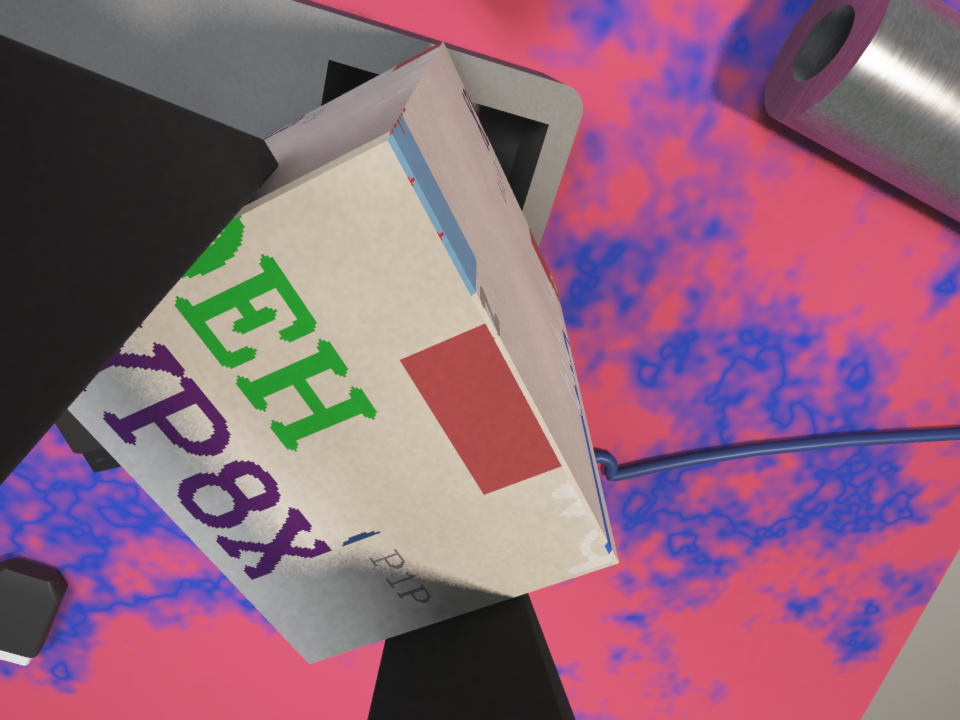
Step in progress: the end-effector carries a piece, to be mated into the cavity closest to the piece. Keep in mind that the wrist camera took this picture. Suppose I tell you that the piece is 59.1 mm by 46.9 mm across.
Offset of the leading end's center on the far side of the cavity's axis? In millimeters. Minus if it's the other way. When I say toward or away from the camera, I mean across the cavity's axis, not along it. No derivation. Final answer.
-3.4
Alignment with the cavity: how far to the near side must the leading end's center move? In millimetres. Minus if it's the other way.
-3.4
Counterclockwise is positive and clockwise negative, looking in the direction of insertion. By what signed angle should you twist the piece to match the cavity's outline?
-42°
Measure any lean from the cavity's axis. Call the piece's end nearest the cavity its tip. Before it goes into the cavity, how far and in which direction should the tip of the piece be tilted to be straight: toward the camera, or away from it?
3° away from the camera
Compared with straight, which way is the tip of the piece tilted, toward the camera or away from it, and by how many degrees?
Toward the camera, 3°
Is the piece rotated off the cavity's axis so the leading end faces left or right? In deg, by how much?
right, 4°
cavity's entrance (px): (410,227)
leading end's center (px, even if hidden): (411,218)
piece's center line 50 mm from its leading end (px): (382,315)
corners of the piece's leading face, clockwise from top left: (253,145), (442,44), (553,284), (386,356)
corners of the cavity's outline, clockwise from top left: (328,59), (549,124), (475,361), (285,319)
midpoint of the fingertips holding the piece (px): (351,390)
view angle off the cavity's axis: 16°
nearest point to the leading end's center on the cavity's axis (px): (409,233)
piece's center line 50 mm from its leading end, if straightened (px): (404,301)
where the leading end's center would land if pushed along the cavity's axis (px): (411,213)
